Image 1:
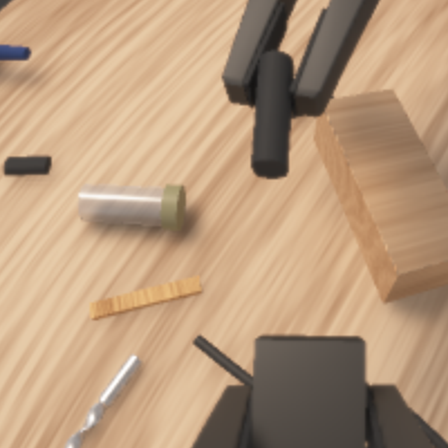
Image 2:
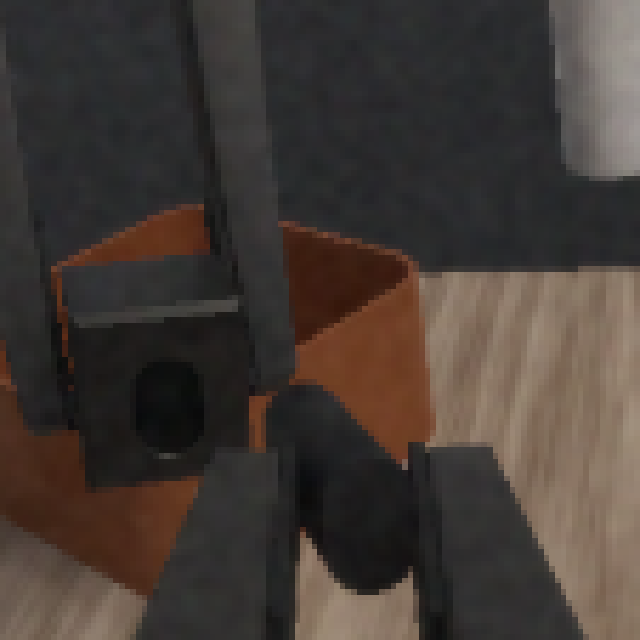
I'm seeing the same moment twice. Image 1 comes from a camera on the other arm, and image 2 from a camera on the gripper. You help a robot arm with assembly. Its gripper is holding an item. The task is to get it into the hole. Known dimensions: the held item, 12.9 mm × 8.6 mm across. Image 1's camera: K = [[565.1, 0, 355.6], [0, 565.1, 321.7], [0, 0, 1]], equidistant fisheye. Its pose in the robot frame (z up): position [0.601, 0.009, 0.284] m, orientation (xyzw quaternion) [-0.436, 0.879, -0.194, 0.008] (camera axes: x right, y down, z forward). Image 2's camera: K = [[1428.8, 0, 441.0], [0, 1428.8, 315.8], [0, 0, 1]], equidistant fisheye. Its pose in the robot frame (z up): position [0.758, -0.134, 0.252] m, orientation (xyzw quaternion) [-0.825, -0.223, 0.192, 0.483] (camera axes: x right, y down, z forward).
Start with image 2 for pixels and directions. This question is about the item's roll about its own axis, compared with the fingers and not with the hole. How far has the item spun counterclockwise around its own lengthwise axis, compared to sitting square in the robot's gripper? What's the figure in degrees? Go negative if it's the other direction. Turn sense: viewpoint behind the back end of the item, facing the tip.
2

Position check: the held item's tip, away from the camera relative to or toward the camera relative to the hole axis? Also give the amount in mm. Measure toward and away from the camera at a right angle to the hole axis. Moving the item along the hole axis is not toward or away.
7 mm toward

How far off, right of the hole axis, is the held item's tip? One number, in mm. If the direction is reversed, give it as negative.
13

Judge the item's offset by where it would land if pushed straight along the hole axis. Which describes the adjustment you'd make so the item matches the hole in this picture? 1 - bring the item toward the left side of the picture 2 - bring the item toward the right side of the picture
1

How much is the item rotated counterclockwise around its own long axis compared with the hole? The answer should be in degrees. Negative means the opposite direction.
-1

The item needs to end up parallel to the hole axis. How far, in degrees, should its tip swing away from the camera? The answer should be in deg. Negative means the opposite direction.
-7

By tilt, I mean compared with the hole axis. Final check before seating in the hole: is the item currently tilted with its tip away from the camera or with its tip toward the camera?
It is tilted with its tip 7° away from the camera.
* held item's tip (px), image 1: [269, 169]
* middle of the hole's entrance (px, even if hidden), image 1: [310, 346]
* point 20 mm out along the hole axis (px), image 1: [313, 266]
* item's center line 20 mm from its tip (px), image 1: [274, 97]
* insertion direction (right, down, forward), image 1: [-0.01, 0.97, -0.23]
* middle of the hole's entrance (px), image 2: [169, 408]
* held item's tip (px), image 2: [303, 439]
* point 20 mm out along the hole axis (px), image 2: [188, 465]
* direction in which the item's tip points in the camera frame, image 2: [-0.29, -0.17, 0.94]
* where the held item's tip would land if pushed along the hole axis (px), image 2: [241, 326]
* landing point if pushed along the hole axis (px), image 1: [259, 336]
